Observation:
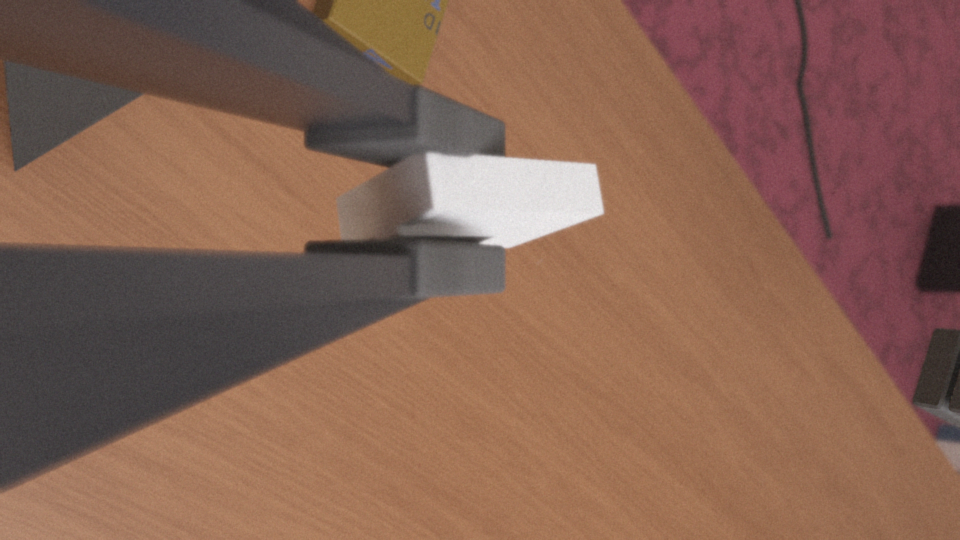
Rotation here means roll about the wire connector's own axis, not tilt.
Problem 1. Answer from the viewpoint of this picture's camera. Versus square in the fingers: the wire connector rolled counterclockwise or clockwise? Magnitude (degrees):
12.0° counterclockwise
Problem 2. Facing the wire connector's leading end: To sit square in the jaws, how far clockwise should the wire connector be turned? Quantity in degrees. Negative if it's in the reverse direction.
-12.0
